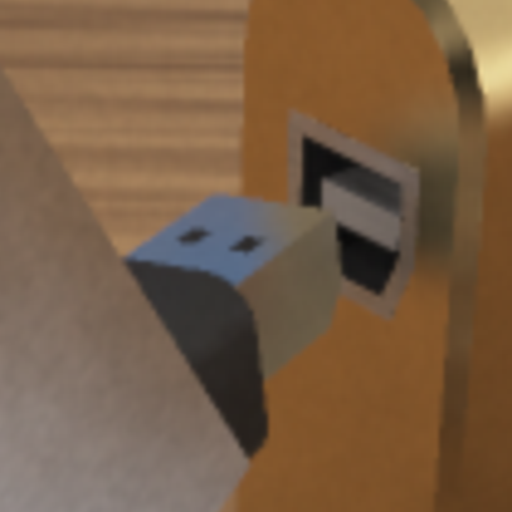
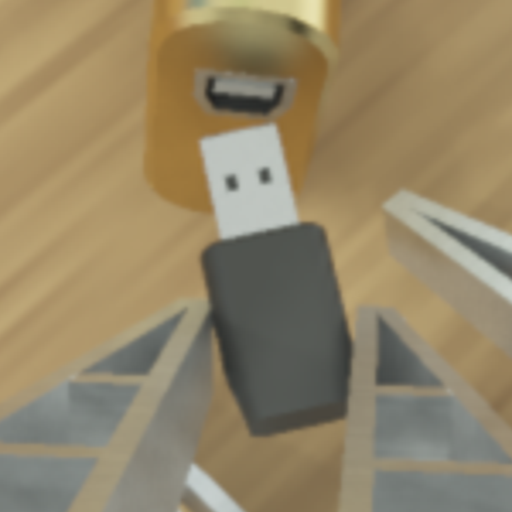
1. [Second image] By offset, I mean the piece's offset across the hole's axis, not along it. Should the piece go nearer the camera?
Yes
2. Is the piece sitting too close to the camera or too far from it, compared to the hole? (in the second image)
Too far
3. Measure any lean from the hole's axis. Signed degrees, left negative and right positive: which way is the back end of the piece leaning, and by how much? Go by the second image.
+16°
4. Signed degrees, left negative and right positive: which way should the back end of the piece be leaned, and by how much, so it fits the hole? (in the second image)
-16°
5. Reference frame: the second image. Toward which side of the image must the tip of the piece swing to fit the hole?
Right
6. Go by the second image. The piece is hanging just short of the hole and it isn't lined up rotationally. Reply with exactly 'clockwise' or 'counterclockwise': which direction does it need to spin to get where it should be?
clockwise
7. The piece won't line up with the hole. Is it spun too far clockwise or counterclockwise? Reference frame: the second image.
It's spun 9° too far counterclockwise.
